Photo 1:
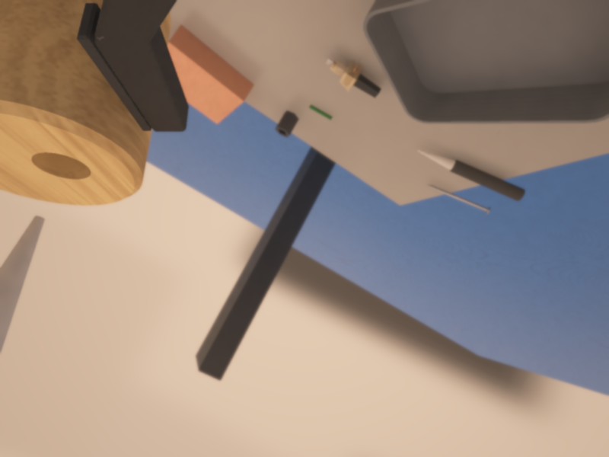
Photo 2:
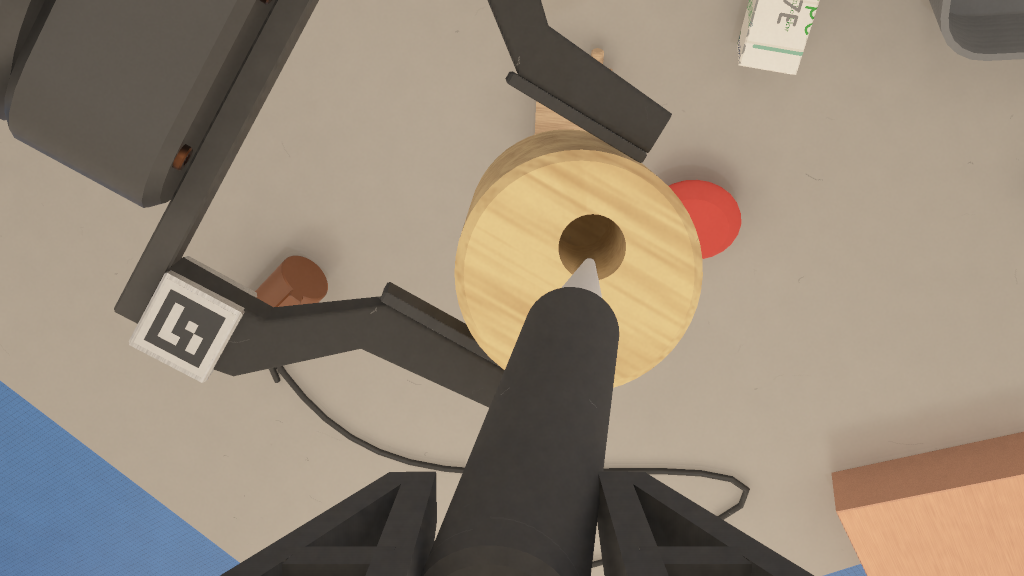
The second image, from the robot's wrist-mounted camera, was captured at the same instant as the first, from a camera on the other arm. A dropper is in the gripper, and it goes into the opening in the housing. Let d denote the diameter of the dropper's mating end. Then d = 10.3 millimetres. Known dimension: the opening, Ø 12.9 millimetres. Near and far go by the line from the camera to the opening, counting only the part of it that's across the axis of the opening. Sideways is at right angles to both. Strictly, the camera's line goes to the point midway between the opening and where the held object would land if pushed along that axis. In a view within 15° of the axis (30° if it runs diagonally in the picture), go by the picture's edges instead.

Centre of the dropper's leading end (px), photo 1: [39, 217]
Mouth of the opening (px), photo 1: [62, 166]
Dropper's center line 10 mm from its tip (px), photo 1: [20, 257]
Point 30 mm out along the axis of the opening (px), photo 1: [29, 283]
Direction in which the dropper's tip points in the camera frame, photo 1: [0.12, -0.89, 0.44]
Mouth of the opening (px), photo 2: [592, 247]
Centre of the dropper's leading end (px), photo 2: [589, 263]
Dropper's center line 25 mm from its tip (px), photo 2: [579, 303]
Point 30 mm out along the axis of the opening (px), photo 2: [605, 279]
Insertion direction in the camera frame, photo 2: [0.00, -0.21, 0.98]
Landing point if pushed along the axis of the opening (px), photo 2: [584, 249]
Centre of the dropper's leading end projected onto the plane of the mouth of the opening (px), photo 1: [55, 164]

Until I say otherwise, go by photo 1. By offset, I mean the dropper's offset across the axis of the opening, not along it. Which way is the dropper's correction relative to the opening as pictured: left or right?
Right

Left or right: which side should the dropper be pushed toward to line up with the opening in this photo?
right

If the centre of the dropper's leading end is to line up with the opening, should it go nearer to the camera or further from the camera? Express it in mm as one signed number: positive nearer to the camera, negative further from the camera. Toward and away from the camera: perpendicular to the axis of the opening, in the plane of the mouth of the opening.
-0.3

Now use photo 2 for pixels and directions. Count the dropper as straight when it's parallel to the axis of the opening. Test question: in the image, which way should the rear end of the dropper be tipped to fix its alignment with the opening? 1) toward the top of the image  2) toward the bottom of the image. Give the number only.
1

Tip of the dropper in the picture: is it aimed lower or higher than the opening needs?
higher
